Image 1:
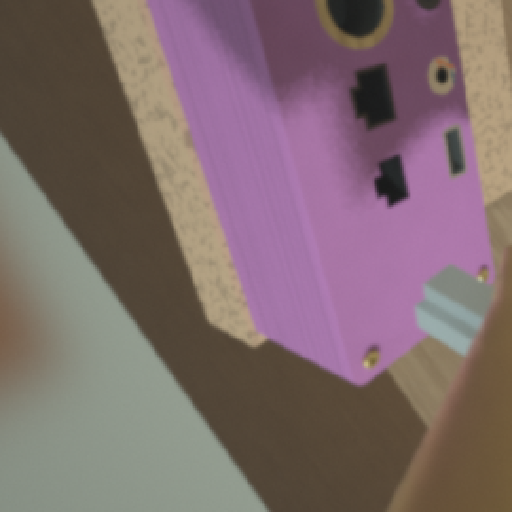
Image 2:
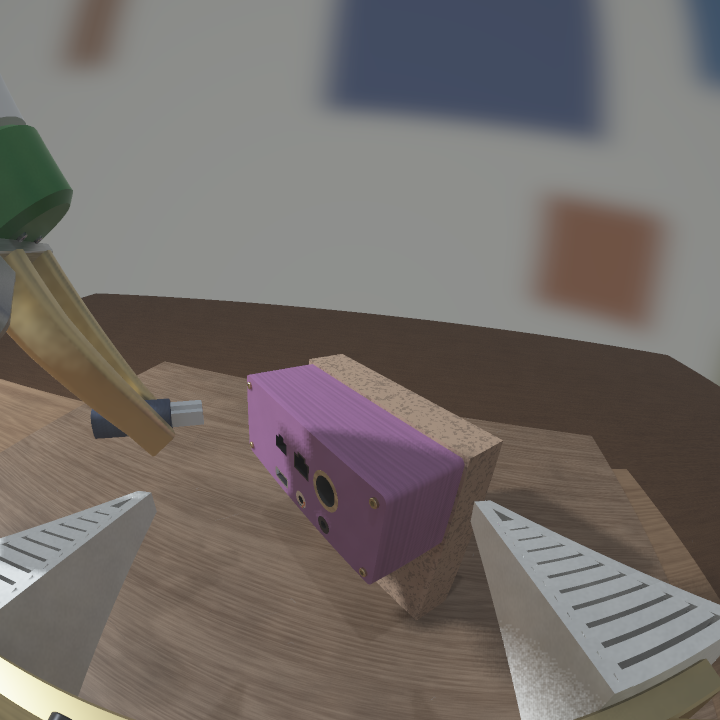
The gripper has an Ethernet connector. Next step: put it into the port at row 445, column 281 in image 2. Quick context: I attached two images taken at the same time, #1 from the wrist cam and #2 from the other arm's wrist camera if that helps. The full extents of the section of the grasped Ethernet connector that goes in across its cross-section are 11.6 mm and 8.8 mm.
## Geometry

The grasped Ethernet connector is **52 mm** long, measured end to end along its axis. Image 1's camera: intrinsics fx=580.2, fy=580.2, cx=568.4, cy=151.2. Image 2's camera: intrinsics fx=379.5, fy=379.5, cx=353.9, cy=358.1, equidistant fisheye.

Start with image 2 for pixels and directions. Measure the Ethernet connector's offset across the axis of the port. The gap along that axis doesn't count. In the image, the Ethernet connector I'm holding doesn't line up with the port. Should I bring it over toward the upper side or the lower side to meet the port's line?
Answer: lower
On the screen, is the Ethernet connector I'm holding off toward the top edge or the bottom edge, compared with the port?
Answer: top
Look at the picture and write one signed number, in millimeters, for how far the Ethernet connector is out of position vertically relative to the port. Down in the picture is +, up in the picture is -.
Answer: -24 mm
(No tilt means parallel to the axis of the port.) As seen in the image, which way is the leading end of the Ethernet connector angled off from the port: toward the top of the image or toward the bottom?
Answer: bottom
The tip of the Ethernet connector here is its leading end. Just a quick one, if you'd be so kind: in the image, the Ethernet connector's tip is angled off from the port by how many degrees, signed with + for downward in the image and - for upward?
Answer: +6.5°
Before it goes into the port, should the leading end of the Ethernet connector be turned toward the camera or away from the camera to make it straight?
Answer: away
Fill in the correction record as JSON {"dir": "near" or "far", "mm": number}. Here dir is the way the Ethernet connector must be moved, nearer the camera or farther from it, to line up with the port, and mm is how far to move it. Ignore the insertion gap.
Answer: {"dir": "far", "mm": 6}
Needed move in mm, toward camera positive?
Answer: -6 mm
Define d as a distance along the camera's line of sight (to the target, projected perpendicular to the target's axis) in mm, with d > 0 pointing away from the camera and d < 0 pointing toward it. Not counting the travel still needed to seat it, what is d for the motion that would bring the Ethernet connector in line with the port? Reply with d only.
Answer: 6
